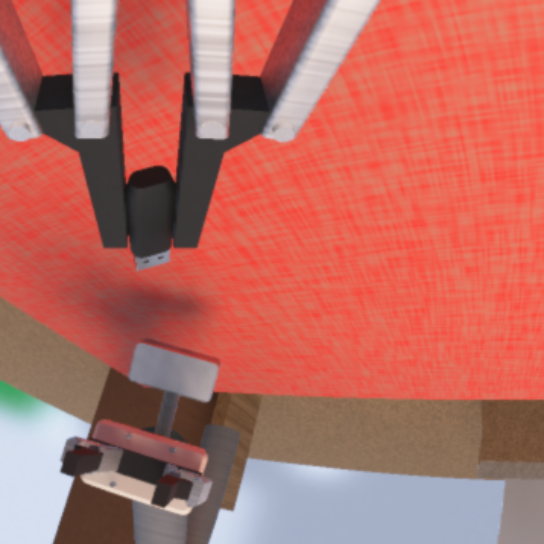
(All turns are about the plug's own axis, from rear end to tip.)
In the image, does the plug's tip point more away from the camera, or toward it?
Away
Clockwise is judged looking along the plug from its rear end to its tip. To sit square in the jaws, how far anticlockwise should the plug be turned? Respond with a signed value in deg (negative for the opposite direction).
-17
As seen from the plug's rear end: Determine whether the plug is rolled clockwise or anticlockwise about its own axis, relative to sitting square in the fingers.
Anticlockwise
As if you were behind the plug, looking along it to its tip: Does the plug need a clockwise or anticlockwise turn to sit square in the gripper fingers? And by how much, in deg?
17° clockwise
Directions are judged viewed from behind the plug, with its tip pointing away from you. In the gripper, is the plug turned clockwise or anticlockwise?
Anticlockwise
